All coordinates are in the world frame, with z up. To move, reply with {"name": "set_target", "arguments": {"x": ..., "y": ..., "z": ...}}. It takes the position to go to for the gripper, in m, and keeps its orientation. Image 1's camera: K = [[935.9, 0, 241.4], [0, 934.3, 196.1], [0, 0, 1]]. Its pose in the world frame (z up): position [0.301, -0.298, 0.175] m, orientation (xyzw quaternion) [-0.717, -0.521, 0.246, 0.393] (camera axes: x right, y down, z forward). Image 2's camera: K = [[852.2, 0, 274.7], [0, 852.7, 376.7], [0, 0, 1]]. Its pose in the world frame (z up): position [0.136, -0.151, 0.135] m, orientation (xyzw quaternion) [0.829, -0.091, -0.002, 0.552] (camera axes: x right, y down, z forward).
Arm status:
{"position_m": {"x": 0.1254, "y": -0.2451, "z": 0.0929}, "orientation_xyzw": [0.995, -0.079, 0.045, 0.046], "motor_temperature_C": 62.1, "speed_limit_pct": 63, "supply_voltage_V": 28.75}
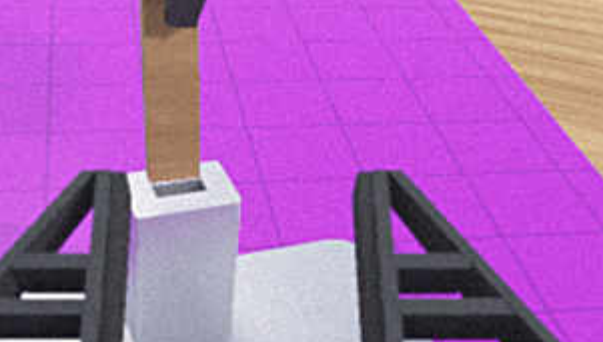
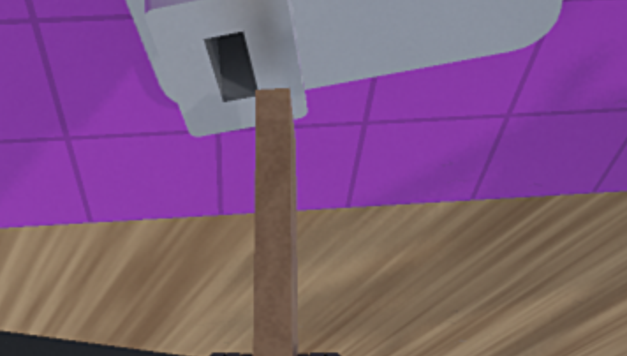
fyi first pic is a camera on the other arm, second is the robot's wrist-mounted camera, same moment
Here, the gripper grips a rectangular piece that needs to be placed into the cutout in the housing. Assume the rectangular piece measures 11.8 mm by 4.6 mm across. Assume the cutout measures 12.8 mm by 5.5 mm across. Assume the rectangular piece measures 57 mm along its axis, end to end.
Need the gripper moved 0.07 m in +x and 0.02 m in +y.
{"name": "set_target", "arguments": {"x": 0.1954, "y": -0.2251, "z": 0.0929}}
